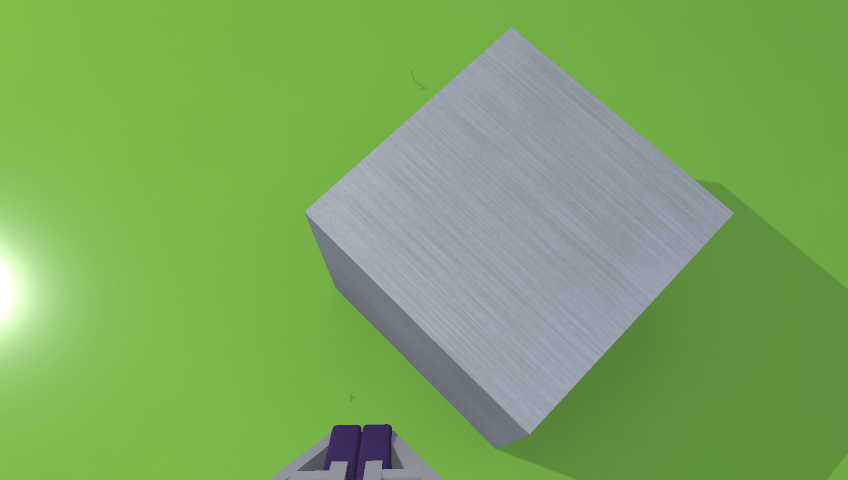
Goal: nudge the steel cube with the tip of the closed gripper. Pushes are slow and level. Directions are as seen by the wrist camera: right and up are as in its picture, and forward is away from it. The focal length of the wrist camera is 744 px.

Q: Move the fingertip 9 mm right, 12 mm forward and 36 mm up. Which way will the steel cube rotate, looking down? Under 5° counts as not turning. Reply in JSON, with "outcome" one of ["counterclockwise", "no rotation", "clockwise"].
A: {"outcome": "clockwise"}
